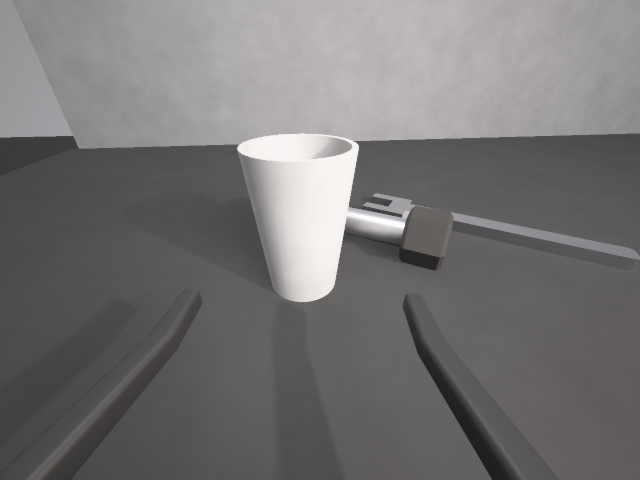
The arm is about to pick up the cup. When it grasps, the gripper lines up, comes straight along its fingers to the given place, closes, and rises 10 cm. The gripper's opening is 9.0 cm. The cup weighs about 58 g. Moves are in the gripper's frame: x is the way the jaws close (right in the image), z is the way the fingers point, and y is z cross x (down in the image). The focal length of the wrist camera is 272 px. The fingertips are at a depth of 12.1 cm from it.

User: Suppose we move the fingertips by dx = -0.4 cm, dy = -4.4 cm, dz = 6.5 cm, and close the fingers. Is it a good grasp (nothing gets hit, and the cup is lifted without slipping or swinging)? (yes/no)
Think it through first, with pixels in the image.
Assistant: Open fingertips: [220, 158] and [381, 159]
Their height above the table: 9.2 cm
Way in: clear.
The fingers overlap it by 2.8 cm from their tips.
Width at the pads: 6.4 cm
Once gripped, the pads press on it about 10° from head-on.
Weight: about 58 g
Center of mass: [301, 223]
The pads can hold that.
Answer: yes

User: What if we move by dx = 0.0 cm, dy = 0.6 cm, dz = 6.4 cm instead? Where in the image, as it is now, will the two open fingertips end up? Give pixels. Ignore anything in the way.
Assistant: [241, 236] and [378, 238]

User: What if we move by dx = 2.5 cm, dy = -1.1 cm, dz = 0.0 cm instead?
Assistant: [254, 280] and [469, 283]

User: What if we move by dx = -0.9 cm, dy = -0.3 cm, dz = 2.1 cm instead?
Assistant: [198, 263] and [376, 266]

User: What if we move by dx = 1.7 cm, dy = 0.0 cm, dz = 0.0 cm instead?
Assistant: [238, 298] and [442, 302]

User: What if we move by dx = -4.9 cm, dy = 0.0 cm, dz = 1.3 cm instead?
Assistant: [112, 276] and [295, 280]

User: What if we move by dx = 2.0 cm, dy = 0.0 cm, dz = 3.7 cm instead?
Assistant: [262, 251] and [424, 254]

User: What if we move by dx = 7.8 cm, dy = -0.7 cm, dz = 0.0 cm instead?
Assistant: [379, 289] and [593, 293]
